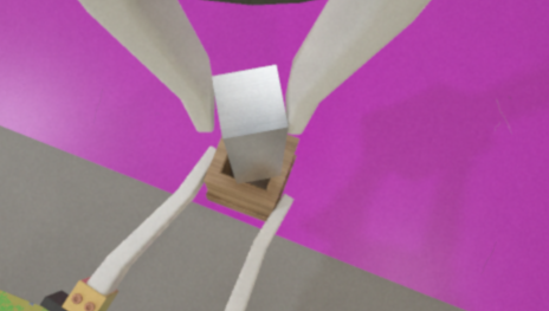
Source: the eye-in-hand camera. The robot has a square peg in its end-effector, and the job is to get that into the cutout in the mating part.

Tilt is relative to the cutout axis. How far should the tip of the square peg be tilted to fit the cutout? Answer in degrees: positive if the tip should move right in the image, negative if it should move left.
-2°

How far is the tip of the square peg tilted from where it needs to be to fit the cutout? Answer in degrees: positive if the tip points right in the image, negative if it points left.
+2°
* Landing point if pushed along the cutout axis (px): [254, 162]
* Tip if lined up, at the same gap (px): [252, 155]
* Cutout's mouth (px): [252, 159]
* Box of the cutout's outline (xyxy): [220, 129, 283, 189]

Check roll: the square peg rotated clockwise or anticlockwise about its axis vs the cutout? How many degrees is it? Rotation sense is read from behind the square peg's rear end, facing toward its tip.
Anticlockwise, 31°
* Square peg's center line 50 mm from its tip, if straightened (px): [256, 126]
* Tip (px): [254, 158]

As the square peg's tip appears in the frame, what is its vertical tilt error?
Tip tilted up

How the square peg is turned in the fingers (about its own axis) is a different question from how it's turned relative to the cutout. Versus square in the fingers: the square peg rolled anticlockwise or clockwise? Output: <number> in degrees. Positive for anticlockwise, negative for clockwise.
+11
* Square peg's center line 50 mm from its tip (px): [252, 131]

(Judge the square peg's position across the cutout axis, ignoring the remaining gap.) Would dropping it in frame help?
No
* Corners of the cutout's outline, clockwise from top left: [238, 129], [283, 145], [266, 189], [220, 172]
